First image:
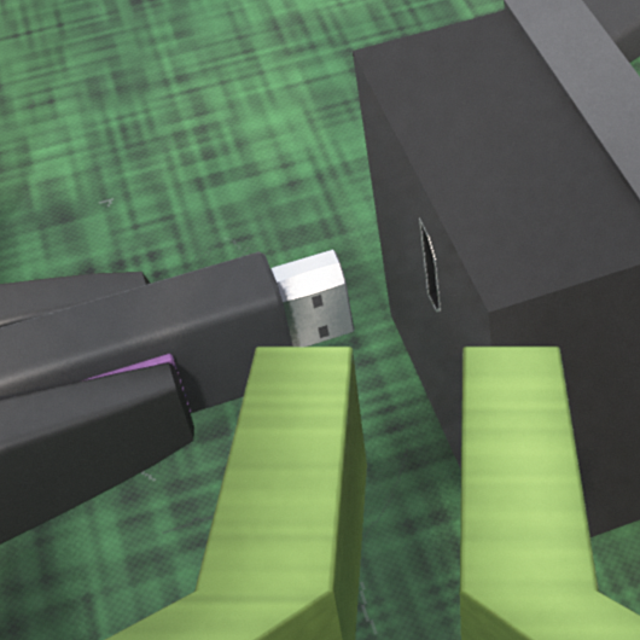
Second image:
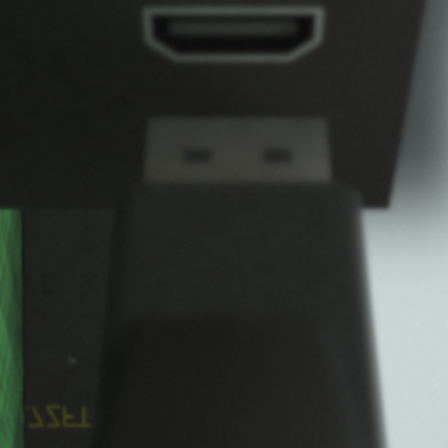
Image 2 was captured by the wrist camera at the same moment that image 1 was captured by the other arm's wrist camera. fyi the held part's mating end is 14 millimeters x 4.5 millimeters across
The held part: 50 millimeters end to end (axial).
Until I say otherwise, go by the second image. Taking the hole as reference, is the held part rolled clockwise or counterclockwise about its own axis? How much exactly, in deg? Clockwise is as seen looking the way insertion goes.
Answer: 0°
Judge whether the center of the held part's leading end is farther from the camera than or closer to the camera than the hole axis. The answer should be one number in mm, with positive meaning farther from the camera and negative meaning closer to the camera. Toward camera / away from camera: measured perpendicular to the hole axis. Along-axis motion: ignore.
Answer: 0
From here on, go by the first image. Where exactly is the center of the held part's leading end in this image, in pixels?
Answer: (345, 296)
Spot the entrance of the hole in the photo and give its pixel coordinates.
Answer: (430, 271)
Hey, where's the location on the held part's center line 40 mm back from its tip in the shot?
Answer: (52, 385)
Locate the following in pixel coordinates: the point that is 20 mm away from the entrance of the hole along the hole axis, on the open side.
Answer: (291, 313)
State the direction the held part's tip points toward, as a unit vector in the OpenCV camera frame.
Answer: [0.93, -0.29, 0.21]
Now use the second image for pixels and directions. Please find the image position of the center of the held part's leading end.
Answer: (236, 135)
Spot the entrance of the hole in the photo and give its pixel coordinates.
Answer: (233, 34)
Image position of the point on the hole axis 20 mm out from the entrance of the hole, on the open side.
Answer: (234, 208)
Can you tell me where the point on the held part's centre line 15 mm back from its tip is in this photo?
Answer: (238, 287)
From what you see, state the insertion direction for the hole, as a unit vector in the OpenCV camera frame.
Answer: [0.00, -0.75, 0.66]
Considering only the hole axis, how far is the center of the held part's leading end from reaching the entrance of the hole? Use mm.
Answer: 12 mm
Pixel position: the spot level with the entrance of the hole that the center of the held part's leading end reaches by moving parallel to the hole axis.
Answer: (236, 34)
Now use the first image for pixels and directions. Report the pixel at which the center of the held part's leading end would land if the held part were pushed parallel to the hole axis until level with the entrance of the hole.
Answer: (430, 270)
